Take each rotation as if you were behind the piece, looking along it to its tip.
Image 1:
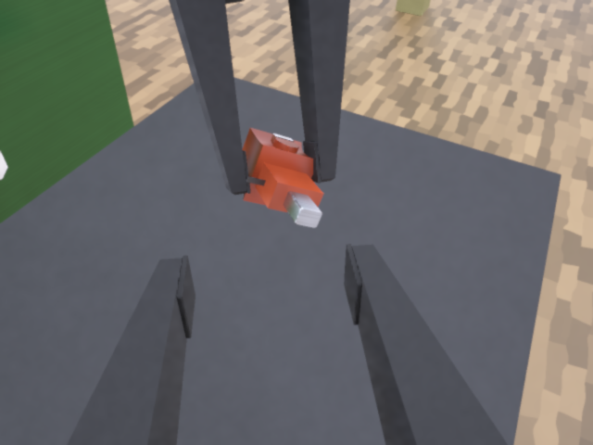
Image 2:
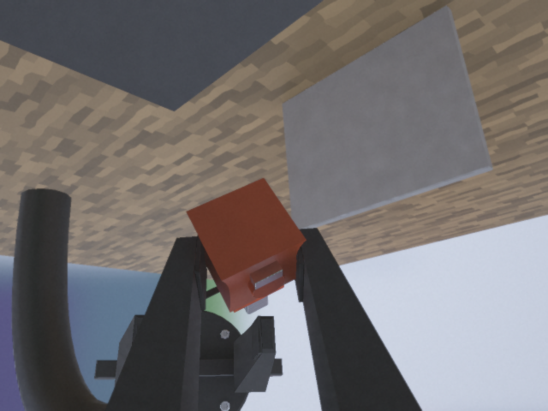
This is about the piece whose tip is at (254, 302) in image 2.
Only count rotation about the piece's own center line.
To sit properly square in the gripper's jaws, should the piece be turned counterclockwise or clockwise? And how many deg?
clockwise, 23°
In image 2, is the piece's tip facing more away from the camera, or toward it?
away
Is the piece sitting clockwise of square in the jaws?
no
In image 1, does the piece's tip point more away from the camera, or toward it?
toward
